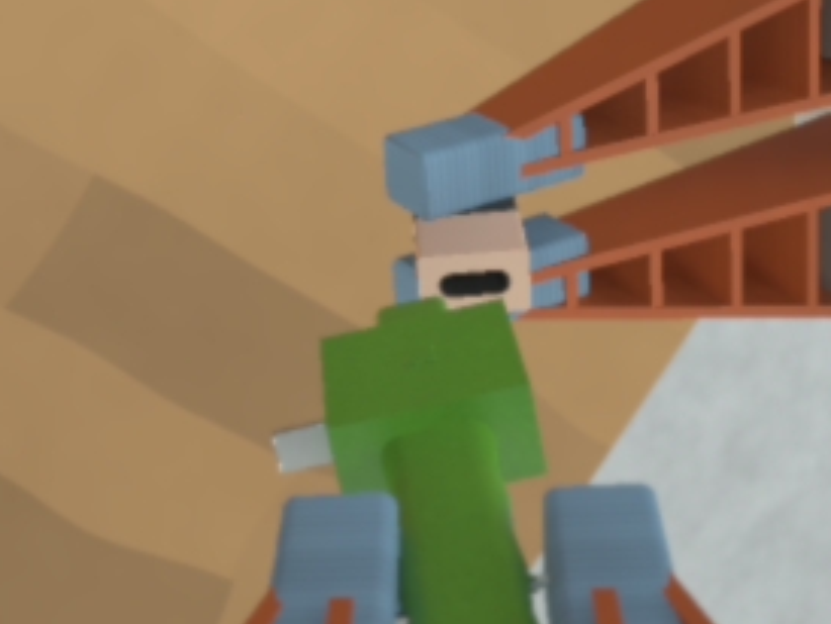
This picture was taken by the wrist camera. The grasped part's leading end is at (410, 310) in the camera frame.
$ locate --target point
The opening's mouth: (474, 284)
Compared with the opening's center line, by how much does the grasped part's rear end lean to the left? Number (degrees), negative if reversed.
-3
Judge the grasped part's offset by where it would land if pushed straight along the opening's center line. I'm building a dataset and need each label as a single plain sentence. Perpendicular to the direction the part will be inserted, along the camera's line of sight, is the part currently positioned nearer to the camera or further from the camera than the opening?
It is positioned nearer to the camera.
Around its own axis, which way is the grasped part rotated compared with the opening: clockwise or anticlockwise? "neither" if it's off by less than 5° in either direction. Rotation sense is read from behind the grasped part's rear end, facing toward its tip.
anticlockwise
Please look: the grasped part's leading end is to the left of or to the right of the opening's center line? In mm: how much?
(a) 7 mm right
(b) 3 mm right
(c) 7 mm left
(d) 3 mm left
c
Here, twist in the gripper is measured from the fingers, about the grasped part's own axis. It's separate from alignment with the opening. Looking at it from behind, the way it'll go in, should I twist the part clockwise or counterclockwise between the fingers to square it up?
clockwise
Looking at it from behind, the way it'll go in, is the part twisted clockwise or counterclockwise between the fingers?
counterclockwise
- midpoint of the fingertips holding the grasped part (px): (470, 543)
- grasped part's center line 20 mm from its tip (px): (431, 416)
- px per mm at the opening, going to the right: 9.1
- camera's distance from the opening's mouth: 17.6 cm
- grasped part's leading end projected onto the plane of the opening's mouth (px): (405, 239)
